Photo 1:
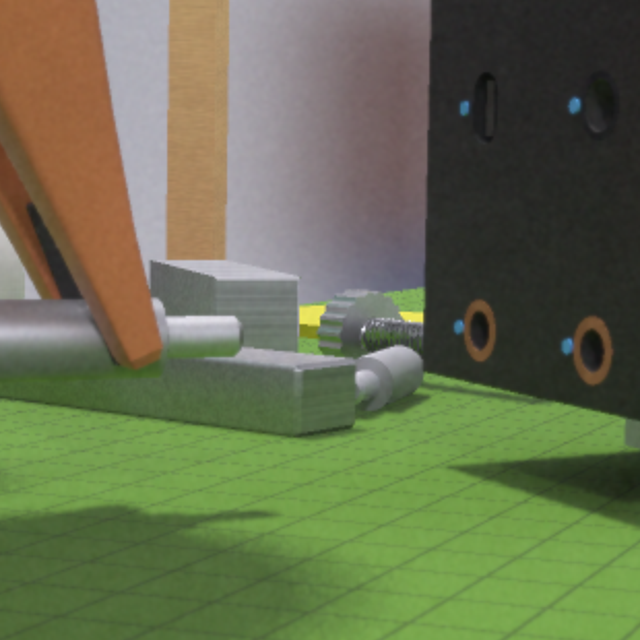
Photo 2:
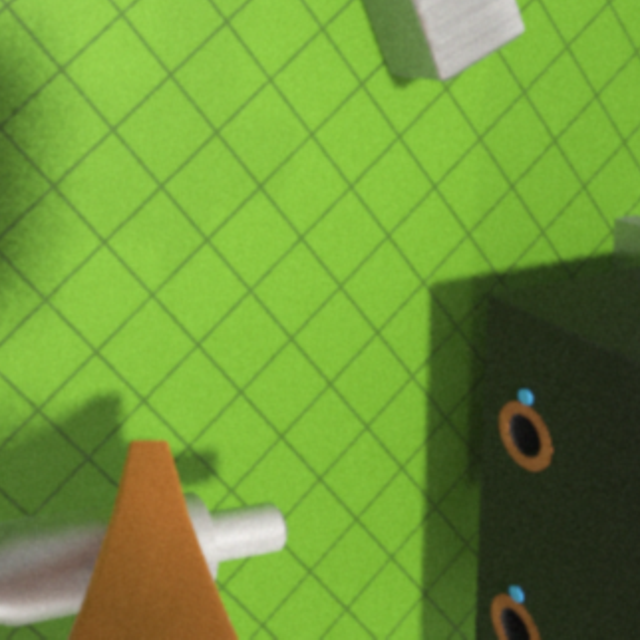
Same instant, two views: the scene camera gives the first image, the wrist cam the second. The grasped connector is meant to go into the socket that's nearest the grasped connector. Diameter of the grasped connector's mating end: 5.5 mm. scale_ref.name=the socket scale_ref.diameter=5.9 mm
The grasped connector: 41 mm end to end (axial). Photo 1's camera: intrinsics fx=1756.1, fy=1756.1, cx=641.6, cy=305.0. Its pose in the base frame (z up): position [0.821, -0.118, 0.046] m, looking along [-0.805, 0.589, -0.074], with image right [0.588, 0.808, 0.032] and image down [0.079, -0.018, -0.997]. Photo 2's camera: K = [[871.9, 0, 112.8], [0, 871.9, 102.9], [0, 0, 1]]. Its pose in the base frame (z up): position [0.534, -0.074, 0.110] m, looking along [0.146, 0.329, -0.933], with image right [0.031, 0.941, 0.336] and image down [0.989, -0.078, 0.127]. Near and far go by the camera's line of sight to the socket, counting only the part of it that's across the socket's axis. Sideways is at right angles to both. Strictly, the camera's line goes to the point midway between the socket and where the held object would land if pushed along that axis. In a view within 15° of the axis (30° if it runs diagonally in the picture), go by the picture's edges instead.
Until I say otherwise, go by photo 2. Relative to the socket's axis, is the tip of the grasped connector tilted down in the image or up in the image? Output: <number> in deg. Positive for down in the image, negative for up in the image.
4
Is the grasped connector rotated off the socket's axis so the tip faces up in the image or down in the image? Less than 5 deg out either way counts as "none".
none
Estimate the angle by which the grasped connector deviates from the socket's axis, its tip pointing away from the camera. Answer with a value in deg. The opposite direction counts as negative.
3
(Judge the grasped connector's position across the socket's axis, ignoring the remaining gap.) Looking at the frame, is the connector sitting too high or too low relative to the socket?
Too low
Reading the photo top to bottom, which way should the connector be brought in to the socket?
Toward the top
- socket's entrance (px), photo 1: (479, 330)
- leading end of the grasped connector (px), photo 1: (239, 336)
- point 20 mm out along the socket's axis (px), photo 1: (357, 334)
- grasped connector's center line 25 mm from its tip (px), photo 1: (45, 340)
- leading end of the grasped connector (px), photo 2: (278, 524)
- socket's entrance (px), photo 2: (524, 435)
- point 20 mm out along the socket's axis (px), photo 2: (404, 465)
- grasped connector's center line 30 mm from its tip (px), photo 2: (43, 566)
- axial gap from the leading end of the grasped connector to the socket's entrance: 39.0 mm
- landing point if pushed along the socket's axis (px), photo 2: (526, 459)
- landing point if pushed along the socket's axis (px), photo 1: (490, 328)
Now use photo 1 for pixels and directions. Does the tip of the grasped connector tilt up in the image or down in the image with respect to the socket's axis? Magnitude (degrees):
0 deg
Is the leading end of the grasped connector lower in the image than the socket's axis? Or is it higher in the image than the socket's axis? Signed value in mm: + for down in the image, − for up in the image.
-0.2
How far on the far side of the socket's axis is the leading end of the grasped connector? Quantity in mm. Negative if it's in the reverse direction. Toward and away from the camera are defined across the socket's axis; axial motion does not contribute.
-3.3
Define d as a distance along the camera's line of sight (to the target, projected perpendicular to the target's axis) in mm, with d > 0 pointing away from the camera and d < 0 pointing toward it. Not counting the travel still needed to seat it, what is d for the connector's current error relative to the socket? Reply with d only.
-3.3
